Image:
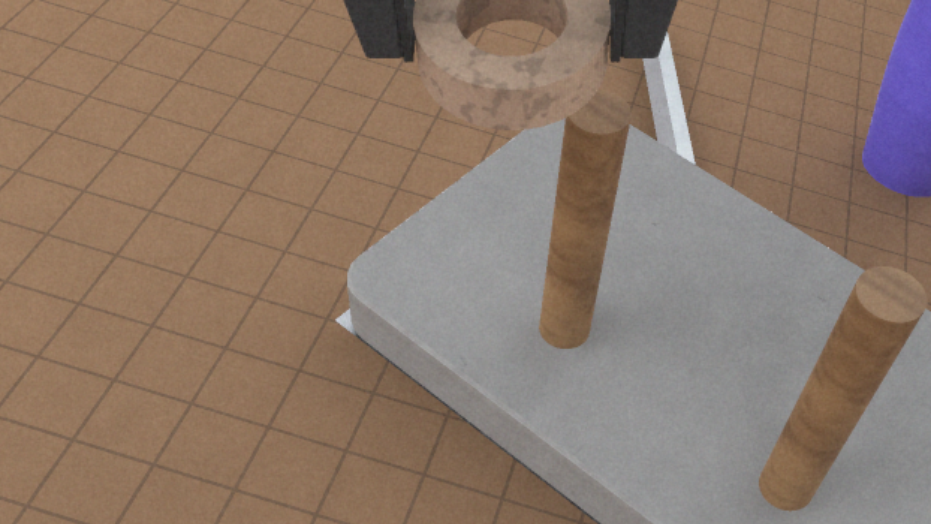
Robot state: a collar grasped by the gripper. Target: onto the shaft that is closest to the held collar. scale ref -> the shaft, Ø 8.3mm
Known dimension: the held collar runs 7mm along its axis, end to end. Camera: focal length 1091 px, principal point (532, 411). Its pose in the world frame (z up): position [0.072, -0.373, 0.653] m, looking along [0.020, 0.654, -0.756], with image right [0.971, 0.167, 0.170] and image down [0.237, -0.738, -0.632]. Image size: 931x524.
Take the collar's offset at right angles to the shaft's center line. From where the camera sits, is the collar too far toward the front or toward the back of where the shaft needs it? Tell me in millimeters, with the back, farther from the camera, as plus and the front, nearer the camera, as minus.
-1.7 mm
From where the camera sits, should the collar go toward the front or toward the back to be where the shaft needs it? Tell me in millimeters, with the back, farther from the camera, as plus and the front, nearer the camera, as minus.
+1.7 mm
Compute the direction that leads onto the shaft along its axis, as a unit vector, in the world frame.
[0.08, 0.13, -0.99]
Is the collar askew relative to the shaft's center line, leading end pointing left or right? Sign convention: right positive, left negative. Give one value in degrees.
4
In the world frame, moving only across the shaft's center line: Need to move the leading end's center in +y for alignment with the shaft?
Yes
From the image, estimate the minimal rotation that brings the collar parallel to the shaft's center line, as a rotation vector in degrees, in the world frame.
[-7, 3, 0]
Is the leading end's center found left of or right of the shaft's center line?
Left
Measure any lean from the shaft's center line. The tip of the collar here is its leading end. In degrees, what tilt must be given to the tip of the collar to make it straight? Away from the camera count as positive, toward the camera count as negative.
-6°
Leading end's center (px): (512, 58)
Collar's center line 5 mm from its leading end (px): (512, 27)
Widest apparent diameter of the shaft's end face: 65 px
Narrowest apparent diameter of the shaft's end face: 44 px
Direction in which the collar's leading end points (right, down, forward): [0.00, 0.45, 0.89]
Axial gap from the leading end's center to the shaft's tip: 7.9 mm
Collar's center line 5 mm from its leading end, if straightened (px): (515, 23)
